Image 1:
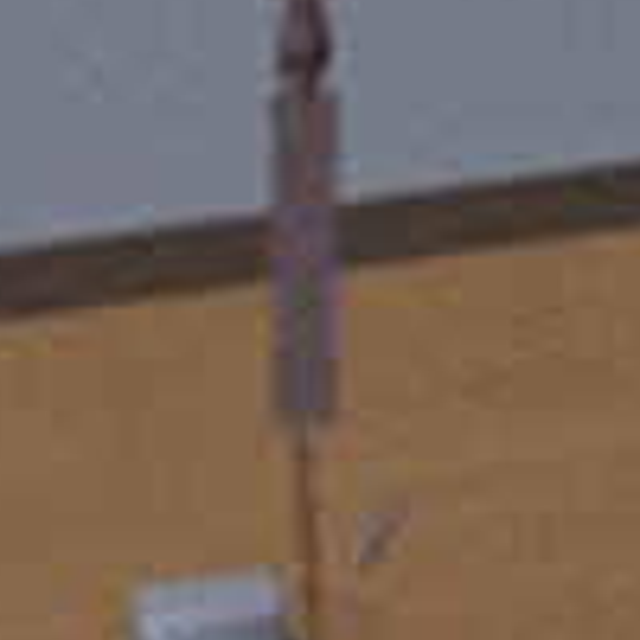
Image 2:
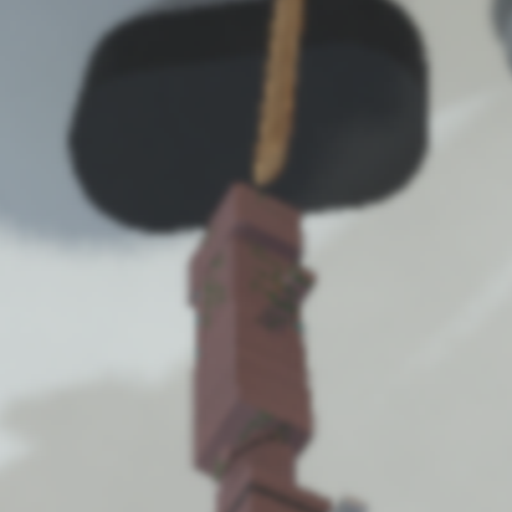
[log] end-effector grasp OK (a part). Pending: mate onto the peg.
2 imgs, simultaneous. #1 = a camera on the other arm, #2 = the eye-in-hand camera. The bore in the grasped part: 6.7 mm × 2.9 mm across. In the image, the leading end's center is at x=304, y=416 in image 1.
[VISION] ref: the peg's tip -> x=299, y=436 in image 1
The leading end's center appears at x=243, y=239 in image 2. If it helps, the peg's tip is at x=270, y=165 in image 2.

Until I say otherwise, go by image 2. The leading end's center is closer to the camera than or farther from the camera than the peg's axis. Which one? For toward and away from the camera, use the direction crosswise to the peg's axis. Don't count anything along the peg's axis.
Farther

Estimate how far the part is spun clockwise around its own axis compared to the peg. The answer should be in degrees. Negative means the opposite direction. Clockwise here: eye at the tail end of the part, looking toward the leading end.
+4

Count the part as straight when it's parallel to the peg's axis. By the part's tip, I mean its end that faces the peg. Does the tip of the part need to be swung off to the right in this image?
Yes.

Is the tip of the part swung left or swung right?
It's swung left.

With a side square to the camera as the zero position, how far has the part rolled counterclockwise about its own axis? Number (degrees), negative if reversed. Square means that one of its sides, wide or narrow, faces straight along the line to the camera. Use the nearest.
-31

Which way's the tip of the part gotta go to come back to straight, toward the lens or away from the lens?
Toward

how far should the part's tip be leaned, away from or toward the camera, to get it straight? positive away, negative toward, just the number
-2°
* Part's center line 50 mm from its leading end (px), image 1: x=304, y=37
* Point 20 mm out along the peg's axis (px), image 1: x=290, y=299
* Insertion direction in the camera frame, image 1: [0.08, 0.89, 0.46]
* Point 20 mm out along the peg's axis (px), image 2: x=260, y=254
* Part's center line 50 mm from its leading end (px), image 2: x=255, y=495
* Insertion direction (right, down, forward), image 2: [0.00, -0.62, 0.78]
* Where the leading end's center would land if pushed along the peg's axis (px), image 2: x=246, y=216
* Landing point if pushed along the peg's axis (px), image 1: x=306, y=452
